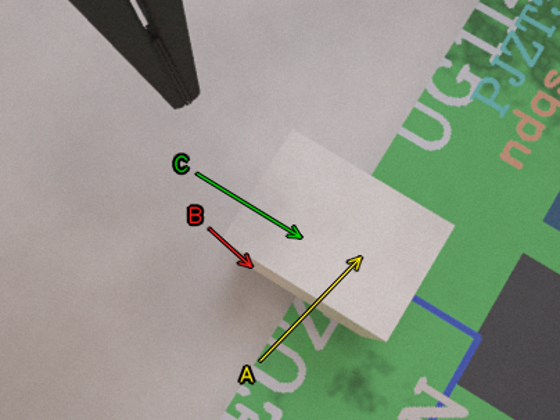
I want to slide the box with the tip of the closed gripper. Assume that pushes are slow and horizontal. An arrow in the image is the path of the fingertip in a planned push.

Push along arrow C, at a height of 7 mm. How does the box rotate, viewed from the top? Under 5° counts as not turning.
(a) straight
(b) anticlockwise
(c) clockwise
a
